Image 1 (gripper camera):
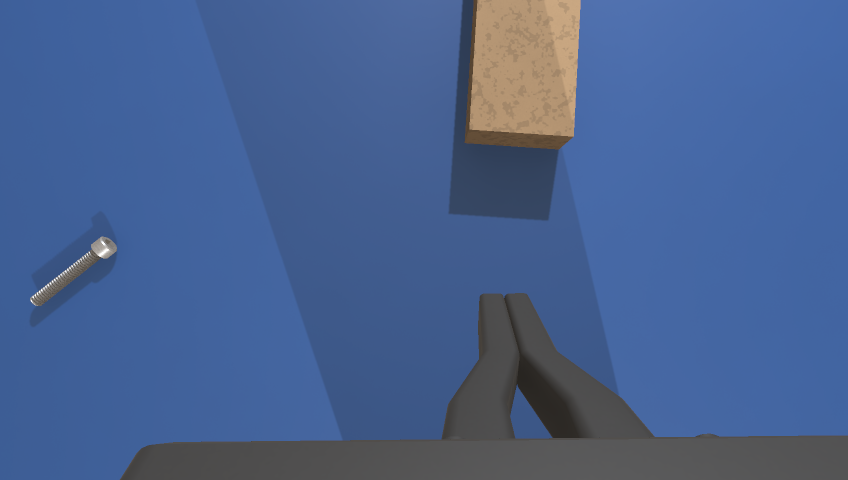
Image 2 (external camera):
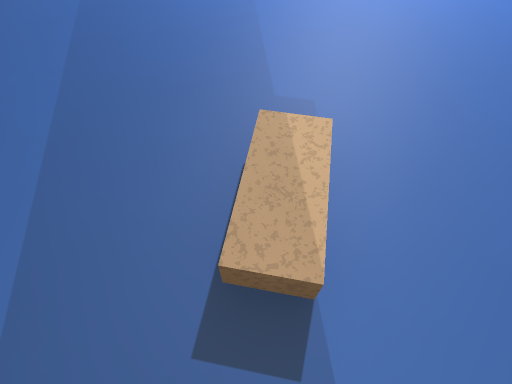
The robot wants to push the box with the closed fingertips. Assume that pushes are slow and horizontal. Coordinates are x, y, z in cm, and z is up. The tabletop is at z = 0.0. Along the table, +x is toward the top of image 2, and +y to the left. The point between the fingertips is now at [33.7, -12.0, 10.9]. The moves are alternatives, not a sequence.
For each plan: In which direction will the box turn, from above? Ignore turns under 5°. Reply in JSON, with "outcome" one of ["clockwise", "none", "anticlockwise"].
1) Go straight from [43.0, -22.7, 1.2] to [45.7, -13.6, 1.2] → {"outcome": "clockwise"}
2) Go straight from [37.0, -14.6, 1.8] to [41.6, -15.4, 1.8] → {"outcome": "none"}
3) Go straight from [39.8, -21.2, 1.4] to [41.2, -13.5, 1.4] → {"outcome": "clockwise"}
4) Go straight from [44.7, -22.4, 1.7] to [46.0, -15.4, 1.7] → {"outcome": "none"}
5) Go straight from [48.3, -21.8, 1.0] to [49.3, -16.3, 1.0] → {"outcome": "anticlockwise"}
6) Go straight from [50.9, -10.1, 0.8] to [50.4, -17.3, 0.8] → {"outcome": "clockwise"}
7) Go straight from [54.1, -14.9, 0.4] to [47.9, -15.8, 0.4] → {"outcome": "none"}
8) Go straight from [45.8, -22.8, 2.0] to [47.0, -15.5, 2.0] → {"outcome": "anticlockwise"}
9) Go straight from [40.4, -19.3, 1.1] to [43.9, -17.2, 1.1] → {"outcome": "clockwise"}
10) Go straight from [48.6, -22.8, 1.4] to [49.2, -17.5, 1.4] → {"outcome": "anticlockwise"}
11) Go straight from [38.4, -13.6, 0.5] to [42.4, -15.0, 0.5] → {"outcome": "none"}
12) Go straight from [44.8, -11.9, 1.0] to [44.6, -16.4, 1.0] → {"outcome": "anticlockwise"}
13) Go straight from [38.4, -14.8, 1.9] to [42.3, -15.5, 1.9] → {"outcome": "none"}
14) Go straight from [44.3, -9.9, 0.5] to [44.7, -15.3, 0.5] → {"outcome": "anticlockwise"}
